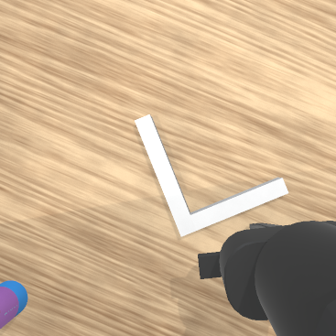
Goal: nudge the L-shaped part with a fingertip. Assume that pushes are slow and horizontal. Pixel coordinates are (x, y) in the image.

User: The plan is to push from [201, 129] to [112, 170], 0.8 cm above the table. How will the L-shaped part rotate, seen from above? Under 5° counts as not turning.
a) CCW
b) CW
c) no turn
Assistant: a
